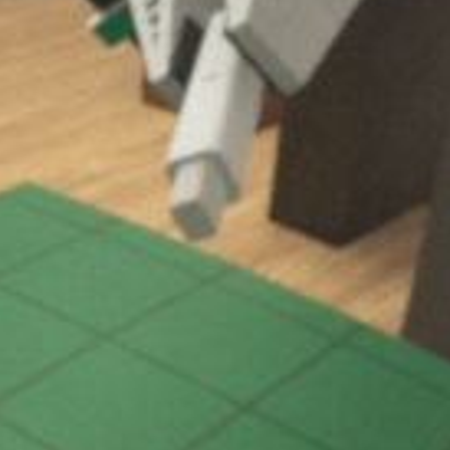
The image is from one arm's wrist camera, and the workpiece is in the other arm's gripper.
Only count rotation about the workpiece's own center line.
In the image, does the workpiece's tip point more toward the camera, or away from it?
Toward
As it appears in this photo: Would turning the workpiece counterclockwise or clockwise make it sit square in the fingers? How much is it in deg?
Counterclockwise, 14.7°
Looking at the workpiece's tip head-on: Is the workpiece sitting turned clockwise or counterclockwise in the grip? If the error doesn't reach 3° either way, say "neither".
Clockwise
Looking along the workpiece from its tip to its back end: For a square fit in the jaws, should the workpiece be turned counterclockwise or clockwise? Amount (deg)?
Counterclockwise, 14.7°
